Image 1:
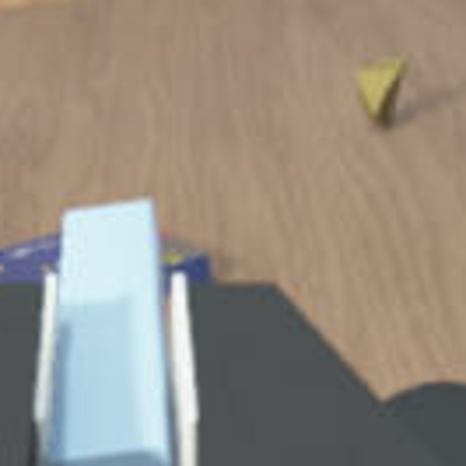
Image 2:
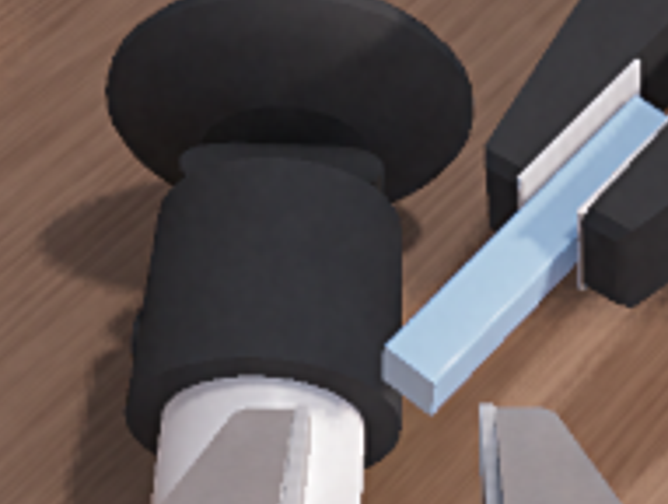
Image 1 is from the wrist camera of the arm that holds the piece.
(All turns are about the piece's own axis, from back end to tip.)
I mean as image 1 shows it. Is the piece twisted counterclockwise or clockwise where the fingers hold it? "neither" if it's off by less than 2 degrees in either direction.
counterclockwise
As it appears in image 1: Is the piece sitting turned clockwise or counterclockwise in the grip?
counterclockwise
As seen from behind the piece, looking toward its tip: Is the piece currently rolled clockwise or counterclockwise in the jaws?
counterclockwise
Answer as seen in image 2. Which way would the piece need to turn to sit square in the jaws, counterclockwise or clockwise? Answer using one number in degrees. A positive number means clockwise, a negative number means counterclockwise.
-8.7
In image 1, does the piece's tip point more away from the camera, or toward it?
away
